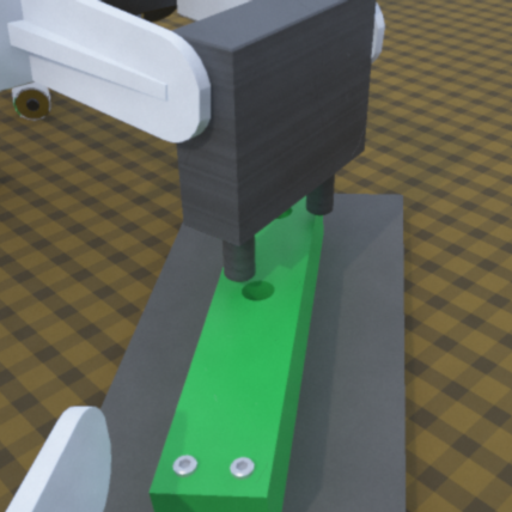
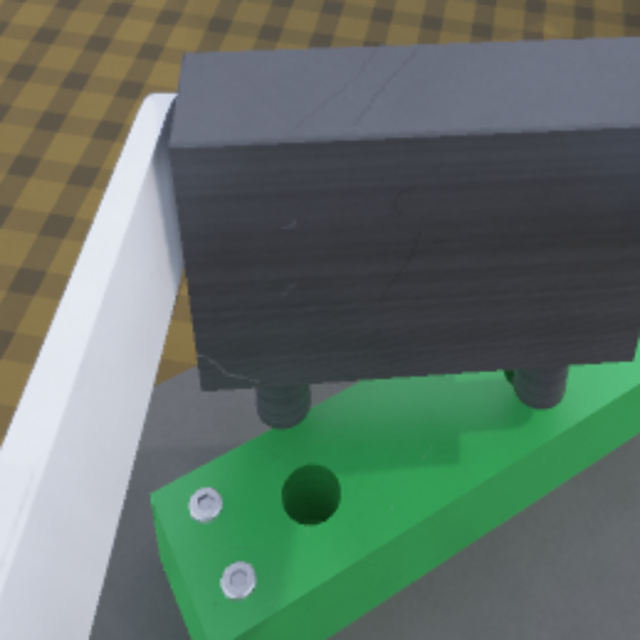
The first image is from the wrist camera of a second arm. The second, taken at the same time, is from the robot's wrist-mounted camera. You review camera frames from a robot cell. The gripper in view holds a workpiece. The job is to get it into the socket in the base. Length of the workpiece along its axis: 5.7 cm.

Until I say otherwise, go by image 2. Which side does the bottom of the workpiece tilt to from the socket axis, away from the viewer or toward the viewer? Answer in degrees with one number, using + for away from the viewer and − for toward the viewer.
-3
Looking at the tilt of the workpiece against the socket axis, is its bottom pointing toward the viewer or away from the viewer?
Toward
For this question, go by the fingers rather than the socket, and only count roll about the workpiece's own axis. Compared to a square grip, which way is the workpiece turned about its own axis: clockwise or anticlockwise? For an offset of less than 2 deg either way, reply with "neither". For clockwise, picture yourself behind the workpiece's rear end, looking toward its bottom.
Anticlockwise
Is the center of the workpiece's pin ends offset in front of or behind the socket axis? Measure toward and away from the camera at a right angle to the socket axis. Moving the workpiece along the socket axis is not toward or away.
Behind
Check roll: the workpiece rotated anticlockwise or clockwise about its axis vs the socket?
Clockwise
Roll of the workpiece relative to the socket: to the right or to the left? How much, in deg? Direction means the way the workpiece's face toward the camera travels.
27 deg left
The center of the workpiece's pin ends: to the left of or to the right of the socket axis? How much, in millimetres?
2.4 mm left
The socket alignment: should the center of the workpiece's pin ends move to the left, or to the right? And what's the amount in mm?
2.4 mm right
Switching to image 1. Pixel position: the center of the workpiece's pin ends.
(282, 239)
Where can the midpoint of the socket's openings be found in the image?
(268, 247)
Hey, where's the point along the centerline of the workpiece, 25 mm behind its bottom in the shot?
(282, 148)
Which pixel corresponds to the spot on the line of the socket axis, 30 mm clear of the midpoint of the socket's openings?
(258, 138)
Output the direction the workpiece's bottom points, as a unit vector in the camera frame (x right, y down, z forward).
[-0.06, 0.80, 0.60]
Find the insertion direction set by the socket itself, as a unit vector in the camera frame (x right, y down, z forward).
[0.01, 0.80, 0.60]
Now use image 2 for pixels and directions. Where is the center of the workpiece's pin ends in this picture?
(413, 397)
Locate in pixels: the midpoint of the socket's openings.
(426, 427)
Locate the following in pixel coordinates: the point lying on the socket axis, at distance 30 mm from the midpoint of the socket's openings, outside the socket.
(446, 296)
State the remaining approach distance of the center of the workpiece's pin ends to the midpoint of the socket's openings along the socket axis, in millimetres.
2.4 mm
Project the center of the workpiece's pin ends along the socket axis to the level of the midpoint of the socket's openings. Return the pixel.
(411, 406)
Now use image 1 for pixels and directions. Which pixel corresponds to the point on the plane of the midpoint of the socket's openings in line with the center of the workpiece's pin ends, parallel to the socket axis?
(283, 247)
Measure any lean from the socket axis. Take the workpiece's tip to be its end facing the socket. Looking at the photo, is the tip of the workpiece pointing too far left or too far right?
It's pointing too far left.
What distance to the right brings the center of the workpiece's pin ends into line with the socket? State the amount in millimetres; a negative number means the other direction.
-3.5
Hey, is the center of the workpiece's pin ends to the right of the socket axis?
Yes
